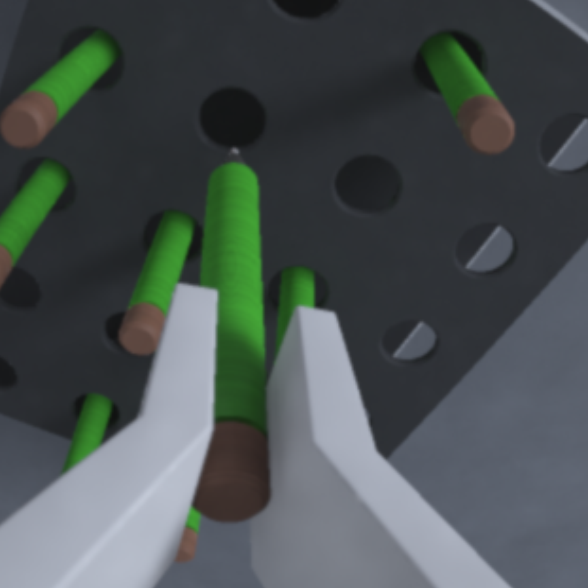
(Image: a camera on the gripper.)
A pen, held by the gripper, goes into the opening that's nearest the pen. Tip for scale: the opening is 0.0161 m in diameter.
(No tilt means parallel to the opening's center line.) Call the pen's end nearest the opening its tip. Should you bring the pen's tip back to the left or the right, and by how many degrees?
The right, 6°

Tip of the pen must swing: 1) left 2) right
2

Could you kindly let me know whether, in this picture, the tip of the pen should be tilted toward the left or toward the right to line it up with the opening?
The tip should be tilted toward the right.

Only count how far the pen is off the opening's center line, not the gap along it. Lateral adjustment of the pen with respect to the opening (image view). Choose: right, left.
Left

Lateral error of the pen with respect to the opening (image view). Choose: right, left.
Right

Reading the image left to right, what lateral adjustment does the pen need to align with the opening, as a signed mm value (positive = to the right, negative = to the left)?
-3 mm

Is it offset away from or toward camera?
Toward

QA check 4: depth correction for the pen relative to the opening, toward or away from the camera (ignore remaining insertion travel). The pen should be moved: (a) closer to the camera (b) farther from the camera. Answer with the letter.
b
